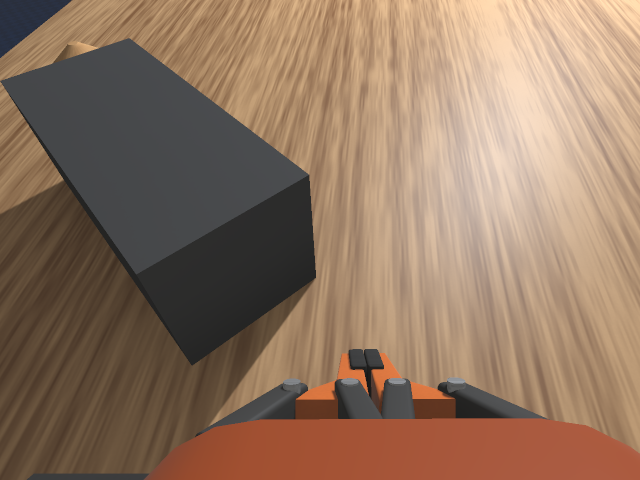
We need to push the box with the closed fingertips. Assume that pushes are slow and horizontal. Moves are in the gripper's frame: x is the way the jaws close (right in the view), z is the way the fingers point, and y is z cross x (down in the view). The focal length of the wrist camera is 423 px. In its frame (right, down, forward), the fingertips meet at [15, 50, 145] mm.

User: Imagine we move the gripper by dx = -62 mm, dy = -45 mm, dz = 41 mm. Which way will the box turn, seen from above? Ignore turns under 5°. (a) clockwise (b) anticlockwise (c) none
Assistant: c
